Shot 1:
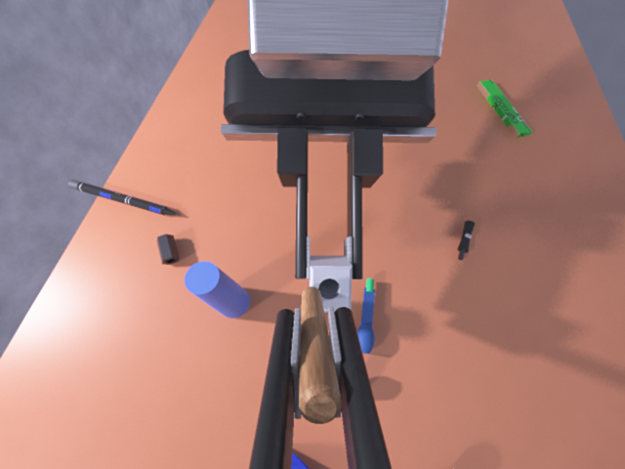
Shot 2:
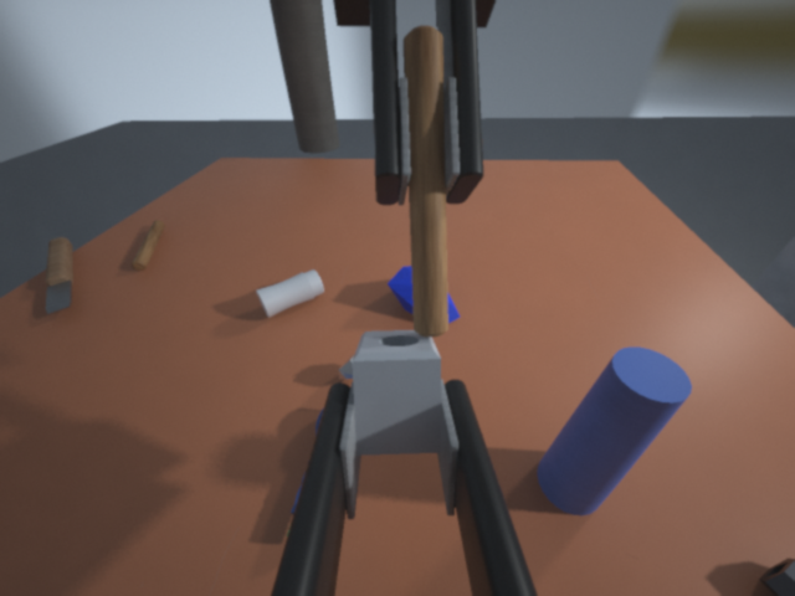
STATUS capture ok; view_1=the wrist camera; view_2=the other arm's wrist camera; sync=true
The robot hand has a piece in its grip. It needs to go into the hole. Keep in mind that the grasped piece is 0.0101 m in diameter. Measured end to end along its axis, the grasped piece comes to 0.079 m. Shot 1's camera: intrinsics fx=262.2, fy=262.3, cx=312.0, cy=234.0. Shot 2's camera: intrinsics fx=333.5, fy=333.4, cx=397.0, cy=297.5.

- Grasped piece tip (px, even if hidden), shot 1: [311, 295]
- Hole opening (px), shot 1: [329, 289]
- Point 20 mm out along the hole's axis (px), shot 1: [332, 304]
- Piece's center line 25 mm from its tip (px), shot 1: [312, 314]
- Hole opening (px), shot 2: [399, 340]
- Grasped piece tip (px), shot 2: [431, 333]
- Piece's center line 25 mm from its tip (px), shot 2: [428, 248]
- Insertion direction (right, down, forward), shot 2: [0.03, 0.99, 0.15]
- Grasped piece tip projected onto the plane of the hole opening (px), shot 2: [431, 337]
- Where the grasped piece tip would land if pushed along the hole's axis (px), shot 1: [311, 294]
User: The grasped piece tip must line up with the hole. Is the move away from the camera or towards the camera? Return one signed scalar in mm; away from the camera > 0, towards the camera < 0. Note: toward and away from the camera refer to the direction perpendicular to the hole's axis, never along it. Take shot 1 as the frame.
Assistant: -1.8
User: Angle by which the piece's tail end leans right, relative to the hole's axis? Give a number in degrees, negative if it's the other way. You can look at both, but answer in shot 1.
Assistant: 1.4
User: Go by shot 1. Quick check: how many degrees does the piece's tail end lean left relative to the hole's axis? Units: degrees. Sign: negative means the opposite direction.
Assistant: -1.4
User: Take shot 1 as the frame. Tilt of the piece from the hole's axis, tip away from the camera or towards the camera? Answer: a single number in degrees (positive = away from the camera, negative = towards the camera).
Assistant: 1.6
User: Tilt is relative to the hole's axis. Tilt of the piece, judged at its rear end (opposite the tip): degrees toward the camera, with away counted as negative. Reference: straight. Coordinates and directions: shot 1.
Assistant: 1.6°
